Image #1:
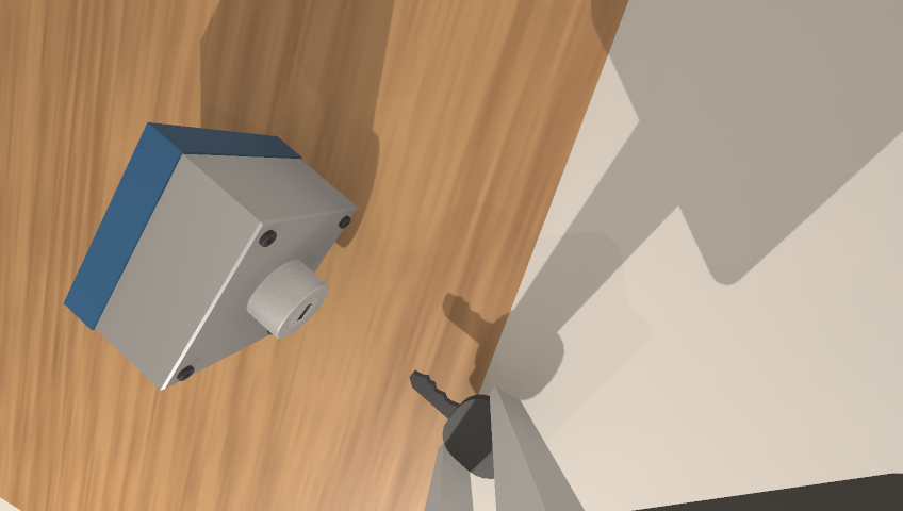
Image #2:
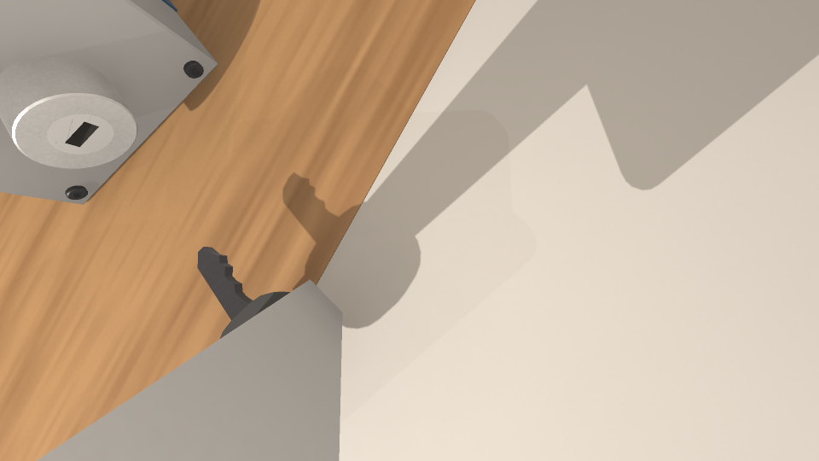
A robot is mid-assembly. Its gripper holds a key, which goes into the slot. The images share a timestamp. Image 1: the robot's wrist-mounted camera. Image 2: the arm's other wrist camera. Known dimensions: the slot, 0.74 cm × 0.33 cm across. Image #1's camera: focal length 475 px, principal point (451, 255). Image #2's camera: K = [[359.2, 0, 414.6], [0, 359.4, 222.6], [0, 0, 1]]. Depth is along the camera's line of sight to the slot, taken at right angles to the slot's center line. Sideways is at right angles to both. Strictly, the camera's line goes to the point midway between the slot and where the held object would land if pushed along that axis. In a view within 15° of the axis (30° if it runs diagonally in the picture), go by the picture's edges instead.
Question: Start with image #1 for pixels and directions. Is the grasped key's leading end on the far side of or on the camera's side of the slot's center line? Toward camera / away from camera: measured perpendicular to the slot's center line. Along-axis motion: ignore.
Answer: far side
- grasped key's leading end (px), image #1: (412, 373)
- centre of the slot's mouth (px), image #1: (304, 312)
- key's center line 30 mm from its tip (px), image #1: (480, 433)
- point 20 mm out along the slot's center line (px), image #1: (349, 351)
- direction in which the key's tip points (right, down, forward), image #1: [-0.76, -0.63, 0.12]
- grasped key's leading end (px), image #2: (205, 249)
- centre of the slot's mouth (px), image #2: (82, 134)
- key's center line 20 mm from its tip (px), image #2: (248, 315)
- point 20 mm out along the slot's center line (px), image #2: (118, 192)
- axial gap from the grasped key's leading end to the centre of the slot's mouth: 40 mm
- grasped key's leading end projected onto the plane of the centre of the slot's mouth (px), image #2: (130, 137)
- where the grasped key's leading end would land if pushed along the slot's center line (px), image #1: (324, 296)
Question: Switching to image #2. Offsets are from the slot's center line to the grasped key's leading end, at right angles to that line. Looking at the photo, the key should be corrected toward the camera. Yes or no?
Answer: Yes
